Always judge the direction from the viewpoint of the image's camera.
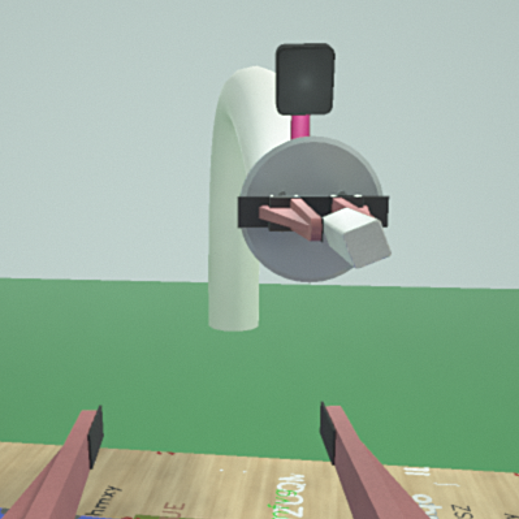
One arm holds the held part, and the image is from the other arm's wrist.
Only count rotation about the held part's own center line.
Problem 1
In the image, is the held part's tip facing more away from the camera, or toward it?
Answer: Toward

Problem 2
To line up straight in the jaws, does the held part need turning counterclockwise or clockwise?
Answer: Clockwise

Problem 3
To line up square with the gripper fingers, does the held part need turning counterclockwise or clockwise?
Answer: Clockwise
